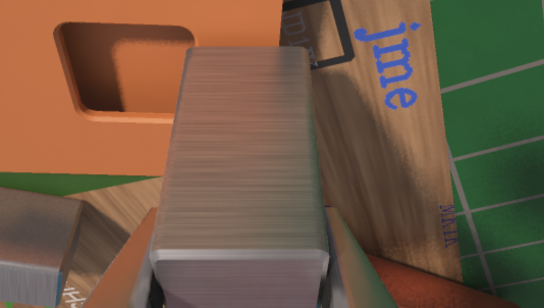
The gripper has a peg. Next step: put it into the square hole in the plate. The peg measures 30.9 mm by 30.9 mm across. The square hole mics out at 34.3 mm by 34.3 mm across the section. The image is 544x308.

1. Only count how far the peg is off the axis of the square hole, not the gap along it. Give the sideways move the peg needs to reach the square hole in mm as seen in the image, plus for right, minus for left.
-31 mm
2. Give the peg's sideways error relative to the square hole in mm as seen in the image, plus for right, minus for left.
+31 mm
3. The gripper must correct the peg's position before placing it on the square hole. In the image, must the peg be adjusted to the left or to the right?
To the left
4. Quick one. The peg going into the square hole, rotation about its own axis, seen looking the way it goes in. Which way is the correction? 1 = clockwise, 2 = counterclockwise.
1
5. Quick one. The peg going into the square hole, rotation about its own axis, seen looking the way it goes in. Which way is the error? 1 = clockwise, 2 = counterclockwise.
2
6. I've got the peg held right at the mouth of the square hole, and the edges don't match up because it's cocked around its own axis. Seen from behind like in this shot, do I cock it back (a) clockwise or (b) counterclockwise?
a
